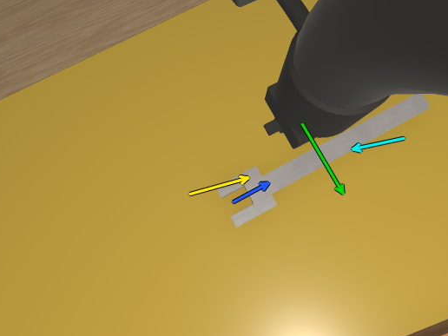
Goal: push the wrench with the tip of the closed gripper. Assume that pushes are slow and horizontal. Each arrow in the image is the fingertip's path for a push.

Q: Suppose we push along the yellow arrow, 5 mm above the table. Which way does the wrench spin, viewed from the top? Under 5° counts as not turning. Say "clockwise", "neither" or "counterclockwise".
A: neither
